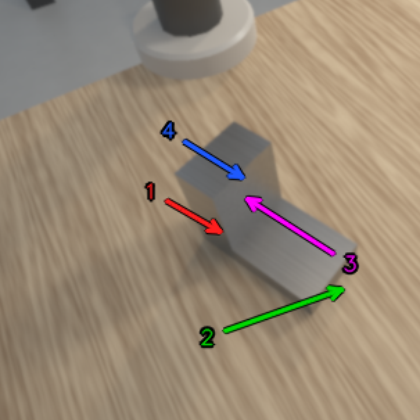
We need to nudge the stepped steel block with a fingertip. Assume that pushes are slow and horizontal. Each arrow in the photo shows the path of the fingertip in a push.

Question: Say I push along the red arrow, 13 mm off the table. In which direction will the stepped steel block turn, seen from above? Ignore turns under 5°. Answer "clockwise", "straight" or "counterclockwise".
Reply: counterclockwise
